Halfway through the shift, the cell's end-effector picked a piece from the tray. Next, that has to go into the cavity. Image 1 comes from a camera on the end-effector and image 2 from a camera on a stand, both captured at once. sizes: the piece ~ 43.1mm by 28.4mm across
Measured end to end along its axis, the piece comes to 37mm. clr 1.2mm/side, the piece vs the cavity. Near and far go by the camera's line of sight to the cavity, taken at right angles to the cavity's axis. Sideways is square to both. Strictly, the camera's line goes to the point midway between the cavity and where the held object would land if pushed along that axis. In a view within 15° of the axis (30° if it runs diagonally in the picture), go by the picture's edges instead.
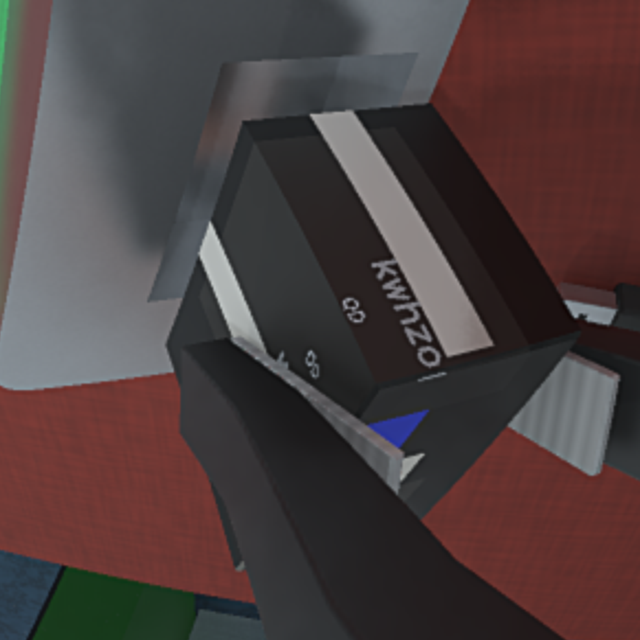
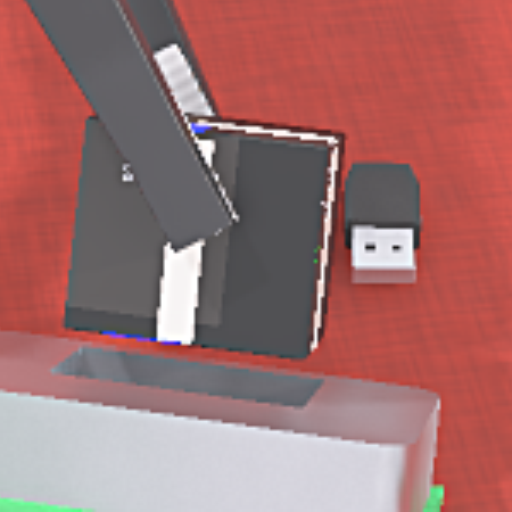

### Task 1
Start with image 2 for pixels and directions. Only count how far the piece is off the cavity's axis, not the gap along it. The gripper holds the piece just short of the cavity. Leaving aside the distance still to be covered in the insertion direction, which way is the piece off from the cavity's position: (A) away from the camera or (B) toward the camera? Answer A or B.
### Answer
B
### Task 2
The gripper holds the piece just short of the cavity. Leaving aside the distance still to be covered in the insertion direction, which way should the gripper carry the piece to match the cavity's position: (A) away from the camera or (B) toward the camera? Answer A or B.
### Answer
A
